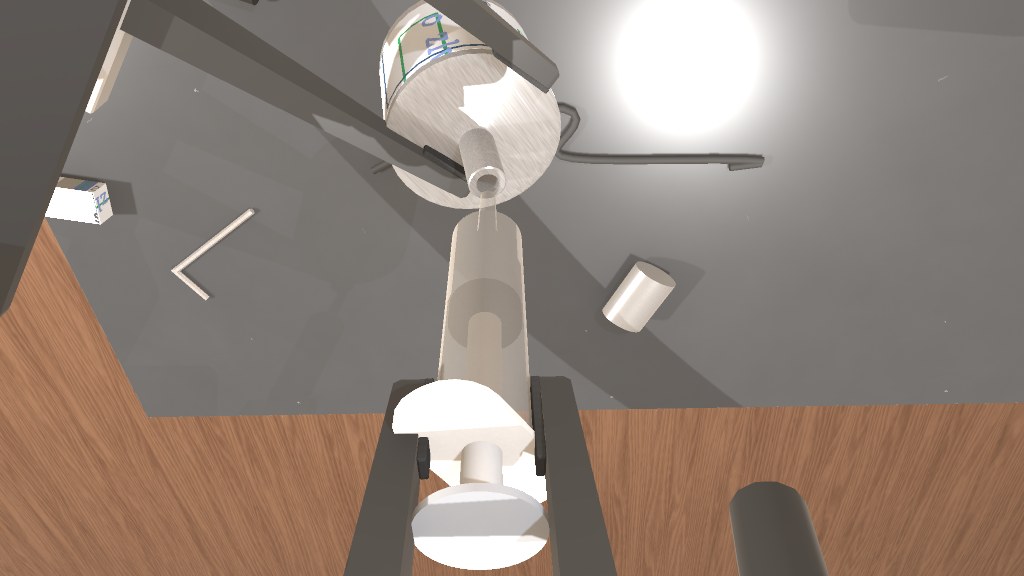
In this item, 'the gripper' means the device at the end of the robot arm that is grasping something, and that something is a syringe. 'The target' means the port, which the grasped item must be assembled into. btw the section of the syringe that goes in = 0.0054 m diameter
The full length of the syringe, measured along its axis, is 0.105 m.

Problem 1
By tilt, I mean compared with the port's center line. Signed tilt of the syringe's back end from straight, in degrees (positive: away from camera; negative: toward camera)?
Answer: -10°
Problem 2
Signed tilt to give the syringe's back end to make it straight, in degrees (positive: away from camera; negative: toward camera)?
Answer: +10°
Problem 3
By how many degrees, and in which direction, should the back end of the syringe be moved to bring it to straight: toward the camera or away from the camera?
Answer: 10°, away from the camera
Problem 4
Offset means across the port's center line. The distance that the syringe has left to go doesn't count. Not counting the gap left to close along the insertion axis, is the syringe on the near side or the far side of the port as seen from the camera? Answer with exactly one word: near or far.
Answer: far
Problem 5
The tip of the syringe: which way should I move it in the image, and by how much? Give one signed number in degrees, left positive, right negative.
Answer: 8°
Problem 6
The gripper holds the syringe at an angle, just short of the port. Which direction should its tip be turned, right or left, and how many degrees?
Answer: Left, 8 degrees
